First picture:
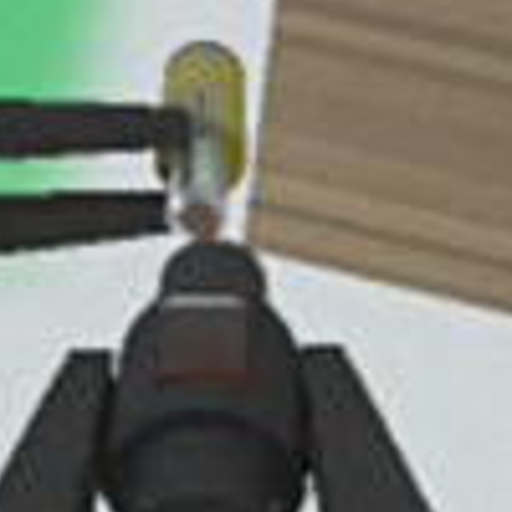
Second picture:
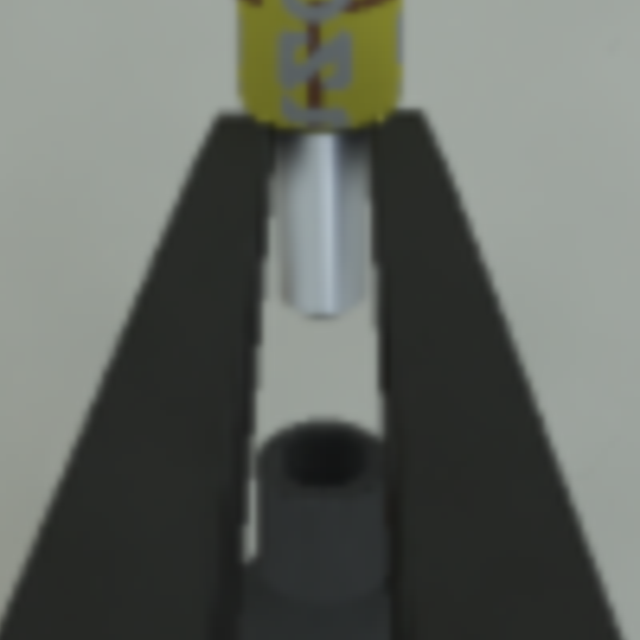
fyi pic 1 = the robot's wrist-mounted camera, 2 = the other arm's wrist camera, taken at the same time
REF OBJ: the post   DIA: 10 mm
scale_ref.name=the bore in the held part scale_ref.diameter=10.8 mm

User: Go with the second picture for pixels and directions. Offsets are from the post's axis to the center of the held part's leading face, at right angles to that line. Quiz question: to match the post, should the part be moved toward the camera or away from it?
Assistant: Toward it
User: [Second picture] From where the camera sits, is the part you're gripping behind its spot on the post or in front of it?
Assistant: Behind
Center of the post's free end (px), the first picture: (197, 218)
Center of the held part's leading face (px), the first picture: (213, 284)
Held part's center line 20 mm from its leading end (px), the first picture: (209, 359)
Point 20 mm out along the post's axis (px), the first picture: (194, 277)
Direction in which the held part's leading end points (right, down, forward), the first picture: [0.03, -0.43, 0.90]
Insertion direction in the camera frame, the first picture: [0.02, -0.42, 0.91]
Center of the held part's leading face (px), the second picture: (323, 458)
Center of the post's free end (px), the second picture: (323, 303)
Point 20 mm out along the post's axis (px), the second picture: (325, 458)
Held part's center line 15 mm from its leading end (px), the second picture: (324, 566)
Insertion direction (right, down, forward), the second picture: [-0.01, -0.95, -0.30]
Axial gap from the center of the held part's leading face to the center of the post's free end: 22 mm
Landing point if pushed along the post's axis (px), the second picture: (321, 290)
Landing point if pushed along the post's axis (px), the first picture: (214, 219)
